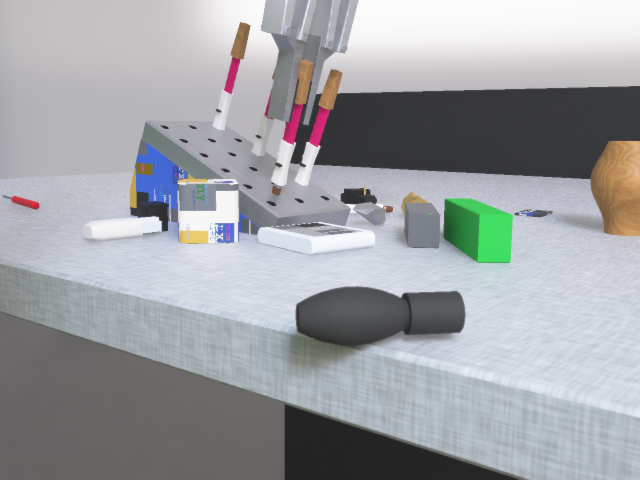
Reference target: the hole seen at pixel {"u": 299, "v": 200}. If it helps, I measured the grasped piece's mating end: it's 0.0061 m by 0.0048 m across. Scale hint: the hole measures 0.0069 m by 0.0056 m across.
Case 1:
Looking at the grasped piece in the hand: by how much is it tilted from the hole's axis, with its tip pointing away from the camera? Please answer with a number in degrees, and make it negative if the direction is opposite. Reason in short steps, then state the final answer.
If it were straight, the grasped piece would be seen about 69° from end-on
It's seen about 63° from end-on
Its rear end leans 69 - 63 = 6° towards the camera, so its tip points away from the camera
So: 6
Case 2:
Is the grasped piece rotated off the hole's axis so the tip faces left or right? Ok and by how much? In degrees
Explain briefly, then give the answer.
Tip at (275, 193)
50 mm back along its center line: (291, 125)
If it were straight, that would be at (296, 124)
The difference has a component of 4.2 px left
At about 1.56 px/mm, that's 4.2 / 1.56 = 2.7 mm
Its rear end leans asin(2.7 / 50) = 3° that way, so its tip points right
So: right, 3°
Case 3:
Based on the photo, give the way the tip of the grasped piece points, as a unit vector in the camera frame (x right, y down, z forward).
[-0.24, 0.84, 0.50]
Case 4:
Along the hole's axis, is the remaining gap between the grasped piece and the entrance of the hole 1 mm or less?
yes
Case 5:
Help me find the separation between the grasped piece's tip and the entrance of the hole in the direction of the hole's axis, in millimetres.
0.3 mm
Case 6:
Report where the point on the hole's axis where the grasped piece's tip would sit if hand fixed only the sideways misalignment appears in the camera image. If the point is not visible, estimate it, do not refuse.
(299, 200)
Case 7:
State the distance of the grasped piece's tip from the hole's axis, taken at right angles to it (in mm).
16.5 mm
